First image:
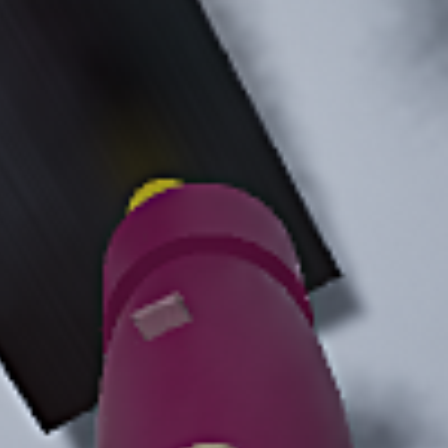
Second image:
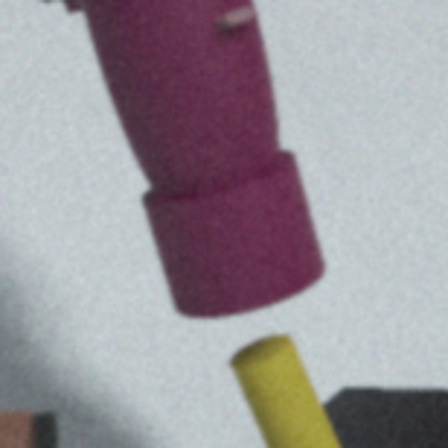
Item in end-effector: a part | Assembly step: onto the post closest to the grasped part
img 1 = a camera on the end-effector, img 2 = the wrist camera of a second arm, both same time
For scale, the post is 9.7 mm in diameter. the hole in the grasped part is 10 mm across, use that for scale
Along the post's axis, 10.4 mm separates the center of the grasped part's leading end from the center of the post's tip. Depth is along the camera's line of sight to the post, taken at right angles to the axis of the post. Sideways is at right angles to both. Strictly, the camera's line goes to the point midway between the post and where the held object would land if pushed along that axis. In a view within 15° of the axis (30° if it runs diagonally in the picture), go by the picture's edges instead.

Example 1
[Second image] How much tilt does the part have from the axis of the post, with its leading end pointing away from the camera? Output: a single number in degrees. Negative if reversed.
0

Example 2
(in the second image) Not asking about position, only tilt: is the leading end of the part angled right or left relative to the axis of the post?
left

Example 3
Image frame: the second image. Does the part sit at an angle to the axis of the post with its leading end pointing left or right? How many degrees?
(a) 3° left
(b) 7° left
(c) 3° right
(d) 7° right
b

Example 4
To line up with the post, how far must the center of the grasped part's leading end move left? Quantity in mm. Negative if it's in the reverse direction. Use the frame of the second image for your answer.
2.1

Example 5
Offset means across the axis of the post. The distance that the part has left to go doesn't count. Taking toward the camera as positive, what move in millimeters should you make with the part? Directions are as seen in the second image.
-5.6 mm

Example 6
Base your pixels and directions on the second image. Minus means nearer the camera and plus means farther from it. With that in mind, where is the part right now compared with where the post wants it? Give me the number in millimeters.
-5.6 mm
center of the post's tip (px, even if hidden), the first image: [193, 283]
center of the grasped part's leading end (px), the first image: [200, 273]
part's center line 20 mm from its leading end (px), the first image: [210, 349]
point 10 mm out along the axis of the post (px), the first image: [208, 319]
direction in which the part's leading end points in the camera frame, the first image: [-0.01, -0.29, 0.96]
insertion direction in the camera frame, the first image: [-0.13, -0.31, 0.94]
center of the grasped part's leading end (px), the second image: [249, 288]
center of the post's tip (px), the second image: [260, 349]
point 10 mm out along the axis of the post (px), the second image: [232, 287]
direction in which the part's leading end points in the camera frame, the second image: [0.30, 0.93, 0.20]
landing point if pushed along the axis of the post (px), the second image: [279, 355]
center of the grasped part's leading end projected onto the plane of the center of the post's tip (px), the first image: [184, 238]
